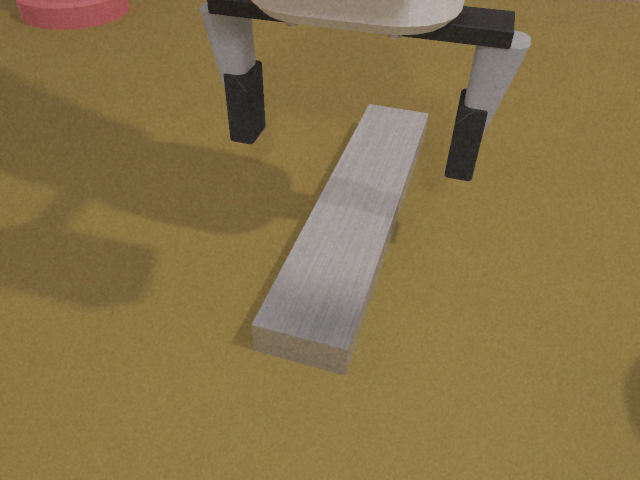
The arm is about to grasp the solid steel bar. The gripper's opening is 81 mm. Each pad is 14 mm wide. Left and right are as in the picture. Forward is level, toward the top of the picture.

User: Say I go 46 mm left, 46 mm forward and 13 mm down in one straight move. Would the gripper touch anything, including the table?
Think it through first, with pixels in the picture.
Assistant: Path of the gripper's tip: (349, 150) to (253, 123)
Height above the table: 42 mm to 29 mm
Nothing is in the way.
Answer: No
